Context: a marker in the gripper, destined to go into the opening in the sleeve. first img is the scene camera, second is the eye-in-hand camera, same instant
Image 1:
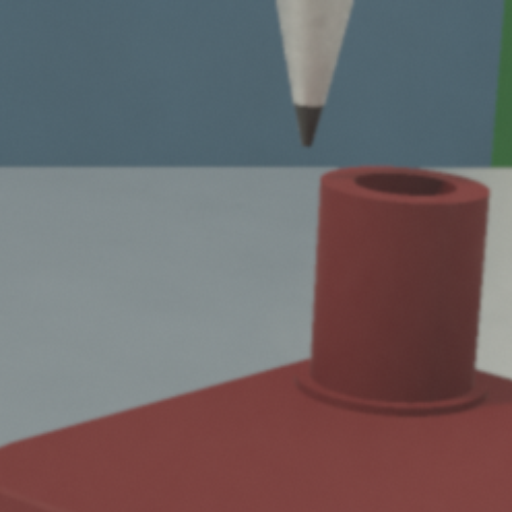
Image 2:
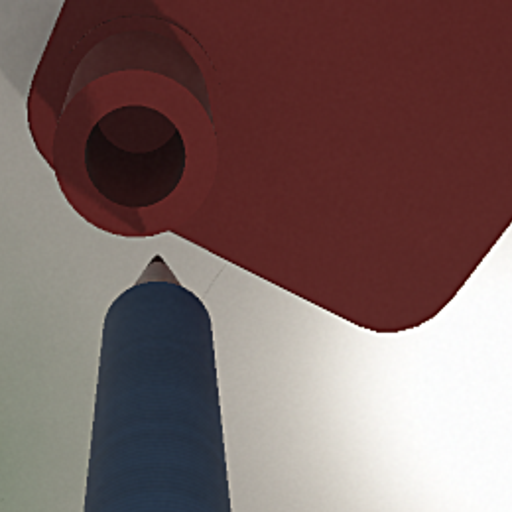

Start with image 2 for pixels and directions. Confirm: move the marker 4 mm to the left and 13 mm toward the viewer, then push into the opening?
Yes. It's already straight, so go ahead.
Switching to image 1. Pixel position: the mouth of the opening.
(405, 184)
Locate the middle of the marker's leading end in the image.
(306, 146)
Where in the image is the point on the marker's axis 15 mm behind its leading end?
(312, 30)
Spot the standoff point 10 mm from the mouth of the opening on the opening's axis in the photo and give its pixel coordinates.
(410, 109)
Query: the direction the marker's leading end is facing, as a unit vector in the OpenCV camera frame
[-0.08, 0.93, 0.36]
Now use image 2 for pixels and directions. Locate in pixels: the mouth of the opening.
(135, 158)
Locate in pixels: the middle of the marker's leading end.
(157, 259)
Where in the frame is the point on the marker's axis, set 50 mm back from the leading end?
(157, 461)
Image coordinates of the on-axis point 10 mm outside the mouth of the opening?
(133, 181)
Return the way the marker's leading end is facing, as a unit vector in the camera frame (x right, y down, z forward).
[0.00, -0.58, 0.81]
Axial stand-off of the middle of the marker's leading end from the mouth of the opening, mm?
4 mm
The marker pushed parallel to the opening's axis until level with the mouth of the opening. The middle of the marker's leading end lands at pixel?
(157, 248)
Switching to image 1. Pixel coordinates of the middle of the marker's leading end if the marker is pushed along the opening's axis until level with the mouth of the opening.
(305, 178)
